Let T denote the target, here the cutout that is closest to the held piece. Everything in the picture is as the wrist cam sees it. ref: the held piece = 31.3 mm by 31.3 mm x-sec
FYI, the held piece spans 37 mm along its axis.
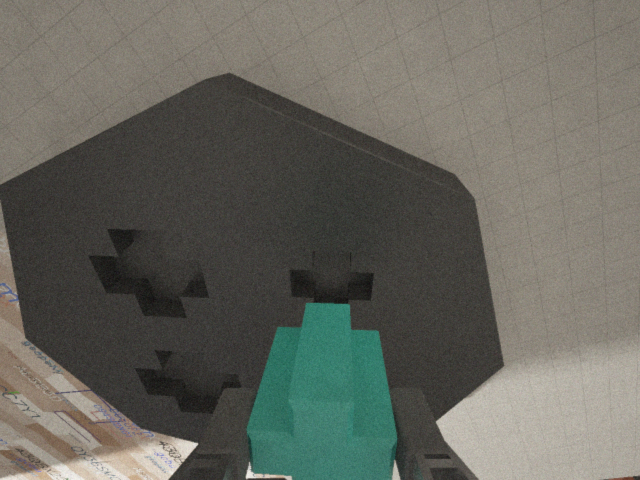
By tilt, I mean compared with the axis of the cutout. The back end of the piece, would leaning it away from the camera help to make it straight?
Yes
